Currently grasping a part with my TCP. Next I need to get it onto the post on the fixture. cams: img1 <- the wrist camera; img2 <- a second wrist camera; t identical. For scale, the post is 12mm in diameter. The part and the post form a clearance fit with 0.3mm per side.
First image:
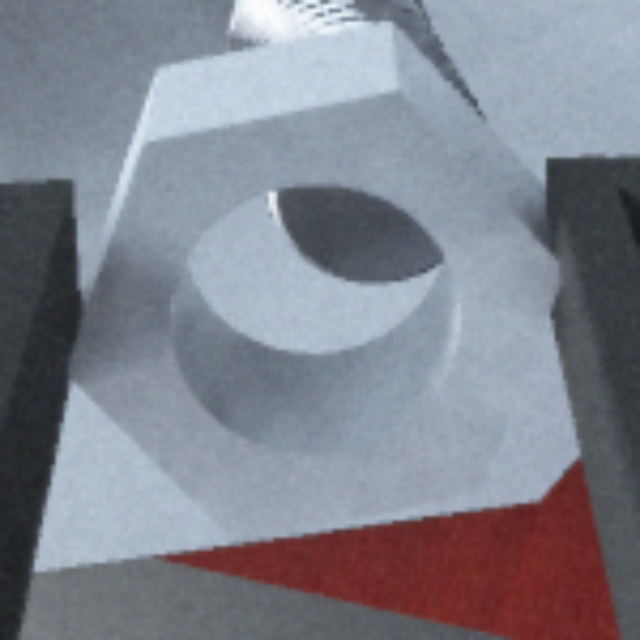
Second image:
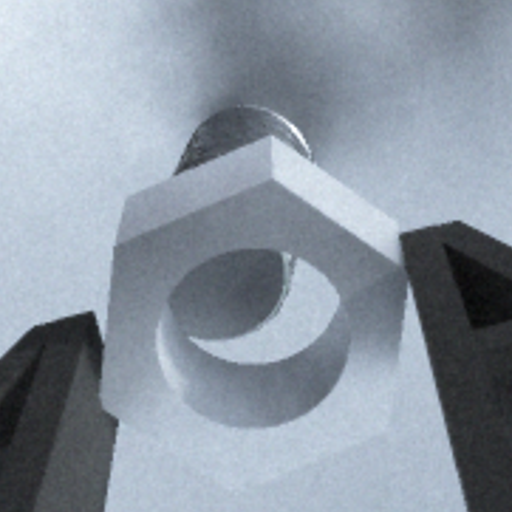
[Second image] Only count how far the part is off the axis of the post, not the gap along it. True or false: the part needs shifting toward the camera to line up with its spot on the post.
False
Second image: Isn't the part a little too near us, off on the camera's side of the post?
Yes
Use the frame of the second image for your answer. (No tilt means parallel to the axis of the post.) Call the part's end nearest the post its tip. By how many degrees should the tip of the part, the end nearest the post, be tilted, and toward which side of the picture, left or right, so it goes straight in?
5.5° to the right
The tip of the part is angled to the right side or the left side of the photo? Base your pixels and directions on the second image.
It is angled to the left side.
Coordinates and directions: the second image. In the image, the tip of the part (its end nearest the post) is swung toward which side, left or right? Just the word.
left
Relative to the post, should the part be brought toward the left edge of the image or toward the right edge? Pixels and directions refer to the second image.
It should be brought toward the left edge.
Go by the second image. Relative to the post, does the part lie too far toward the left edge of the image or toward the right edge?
It lies too far toward the right edge.
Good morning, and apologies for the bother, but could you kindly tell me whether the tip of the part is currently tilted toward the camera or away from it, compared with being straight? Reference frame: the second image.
Away
